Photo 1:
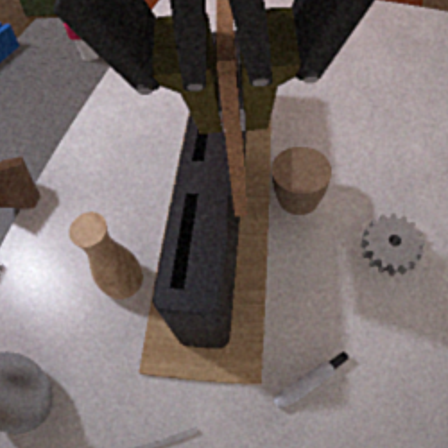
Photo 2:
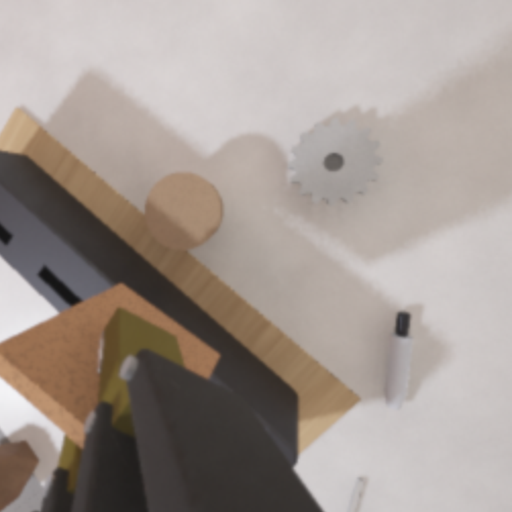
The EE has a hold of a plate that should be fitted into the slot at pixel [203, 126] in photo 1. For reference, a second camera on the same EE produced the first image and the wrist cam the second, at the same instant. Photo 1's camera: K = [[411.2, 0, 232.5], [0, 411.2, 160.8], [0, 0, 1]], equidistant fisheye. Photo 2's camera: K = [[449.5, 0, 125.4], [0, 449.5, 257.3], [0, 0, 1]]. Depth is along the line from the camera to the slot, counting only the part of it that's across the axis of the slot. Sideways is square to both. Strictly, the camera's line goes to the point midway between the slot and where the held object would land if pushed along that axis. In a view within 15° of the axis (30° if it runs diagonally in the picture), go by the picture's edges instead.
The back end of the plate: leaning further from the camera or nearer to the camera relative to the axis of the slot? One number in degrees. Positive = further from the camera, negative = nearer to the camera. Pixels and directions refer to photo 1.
-1
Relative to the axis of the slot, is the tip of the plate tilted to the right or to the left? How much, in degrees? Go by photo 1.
0°
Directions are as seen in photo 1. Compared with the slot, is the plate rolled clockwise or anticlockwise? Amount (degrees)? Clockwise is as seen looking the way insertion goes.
6° anticlockwise
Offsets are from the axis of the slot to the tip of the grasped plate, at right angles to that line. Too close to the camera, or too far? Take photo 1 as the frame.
Too close.
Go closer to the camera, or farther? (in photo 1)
Farther.
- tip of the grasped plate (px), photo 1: (238, 173)
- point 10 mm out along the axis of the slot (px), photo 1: (201, 113)
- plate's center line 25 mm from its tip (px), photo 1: (235, 139)
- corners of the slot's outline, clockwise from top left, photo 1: (203, 96), (214, 96), (203, 161), (191, 161)
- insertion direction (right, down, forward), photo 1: [0.06, 0.64, 0.76]
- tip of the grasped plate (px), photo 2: (165, 323)
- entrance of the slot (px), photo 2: (79, 306)
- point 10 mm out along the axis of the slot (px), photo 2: (69, 312)
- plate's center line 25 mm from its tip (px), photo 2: (147, 341)
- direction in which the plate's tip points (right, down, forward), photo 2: [0.35, -0.12, 0.93]
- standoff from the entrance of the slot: 0 mm
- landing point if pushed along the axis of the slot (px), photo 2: (166, 322)
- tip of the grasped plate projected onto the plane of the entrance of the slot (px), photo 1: (239, 174)
